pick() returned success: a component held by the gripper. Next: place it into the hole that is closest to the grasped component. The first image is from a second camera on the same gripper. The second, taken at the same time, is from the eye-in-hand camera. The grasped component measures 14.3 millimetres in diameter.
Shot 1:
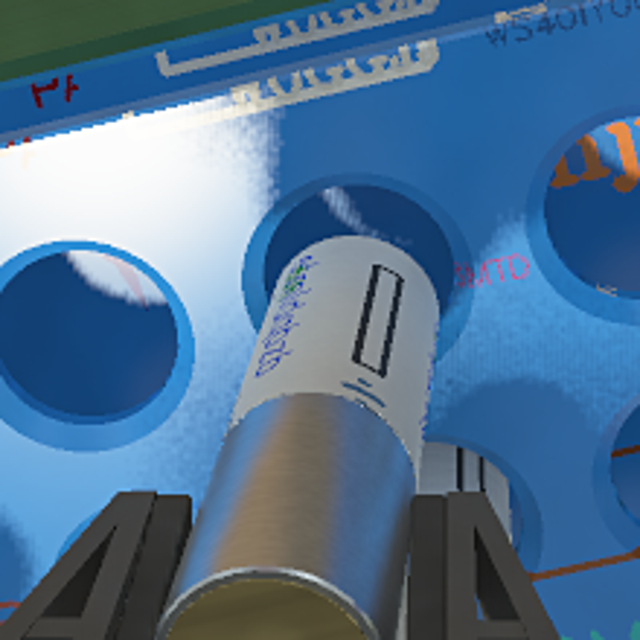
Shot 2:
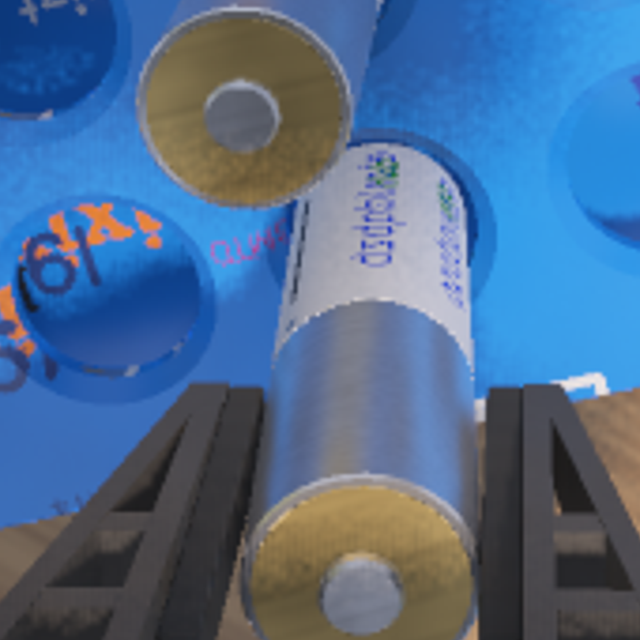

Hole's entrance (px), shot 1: (358, 282)
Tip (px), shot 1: (355, 312)
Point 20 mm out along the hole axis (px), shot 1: (345, 391)
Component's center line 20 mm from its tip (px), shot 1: (328, 427)
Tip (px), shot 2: (380, 221)
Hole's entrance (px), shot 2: (380, 236)
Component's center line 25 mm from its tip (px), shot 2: (372, 370)
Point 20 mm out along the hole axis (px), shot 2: (360, 354)
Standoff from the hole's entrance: 1.4 mm
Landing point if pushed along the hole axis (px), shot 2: (381, 214)
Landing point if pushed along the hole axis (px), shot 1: (356, 305)
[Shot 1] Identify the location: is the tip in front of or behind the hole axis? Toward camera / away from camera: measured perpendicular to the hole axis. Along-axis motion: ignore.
Behind
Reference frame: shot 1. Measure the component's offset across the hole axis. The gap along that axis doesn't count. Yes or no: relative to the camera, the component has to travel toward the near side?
Yes
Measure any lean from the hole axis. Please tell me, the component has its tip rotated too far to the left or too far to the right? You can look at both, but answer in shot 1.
Too far to the right.
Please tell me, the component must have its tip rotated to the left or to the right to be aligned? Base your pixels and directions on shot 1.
To the left.
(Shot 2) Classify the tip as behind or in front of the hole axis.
In front
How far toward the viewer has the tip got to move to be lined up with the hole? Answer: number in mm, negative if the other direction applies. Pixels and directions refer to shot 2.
-2.1
